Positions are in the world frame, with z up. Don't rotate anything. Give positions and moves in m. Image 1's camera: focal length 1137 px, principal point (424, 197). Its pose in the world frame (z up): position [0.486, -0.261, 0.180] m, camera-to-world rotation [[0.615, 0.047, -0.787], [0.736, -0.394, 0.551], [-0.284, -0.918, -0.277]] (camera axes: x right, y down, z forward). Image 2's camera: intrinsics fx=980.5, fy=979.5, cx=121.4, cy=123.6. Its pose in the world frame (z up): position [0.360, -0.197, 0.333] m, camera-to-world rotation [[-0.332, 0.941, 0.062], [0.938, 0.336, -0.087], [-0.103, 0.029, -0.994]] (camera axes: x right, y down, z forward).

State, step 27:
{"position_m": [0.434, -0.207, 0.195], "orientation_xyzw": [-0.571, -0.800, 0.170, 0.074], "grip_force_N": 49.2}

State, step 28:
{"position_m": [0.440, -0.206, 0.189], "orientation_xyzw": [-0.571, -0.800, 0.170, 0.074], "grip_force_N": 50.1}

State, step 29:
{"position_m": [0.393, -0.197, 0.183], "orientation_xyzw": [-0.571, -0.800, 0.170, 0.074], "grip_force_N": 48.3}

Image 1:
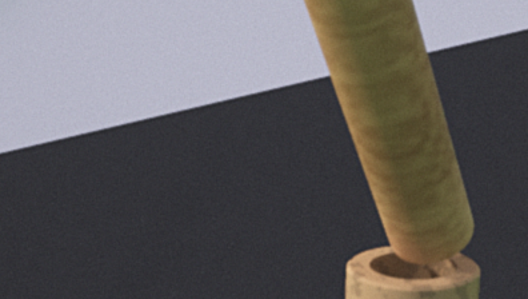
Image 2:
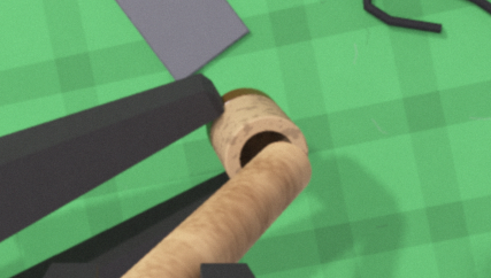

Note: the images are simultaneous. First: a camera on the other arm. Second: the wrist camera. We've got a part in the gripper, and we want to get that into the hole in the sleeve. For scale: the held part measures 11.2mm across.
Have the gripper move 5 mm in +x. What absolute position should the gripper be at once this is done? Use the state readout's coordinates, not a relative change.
[0.398, -0.197, 0.183]
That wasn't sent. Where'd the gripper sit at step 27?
[0.434, -0.207, 0.195]
